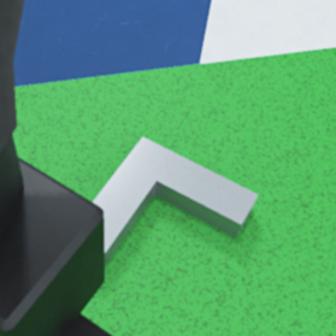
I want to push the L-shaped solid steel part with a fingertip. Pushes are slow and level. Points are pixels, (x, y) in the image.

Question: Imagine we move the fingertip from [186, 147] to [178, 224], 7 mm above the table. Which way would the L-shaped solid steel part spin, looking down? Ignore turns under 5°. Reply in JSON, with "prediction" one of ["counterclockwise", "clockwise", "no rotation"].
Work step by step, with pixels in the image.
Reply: In the image, it goes mostly down.
The center of mass is at [156, 198].
The push's line passes right of the center of mass.
Pushing down, right of the center of mass, turns it clockwise.
Answer: {"prediction": "clockwise"}
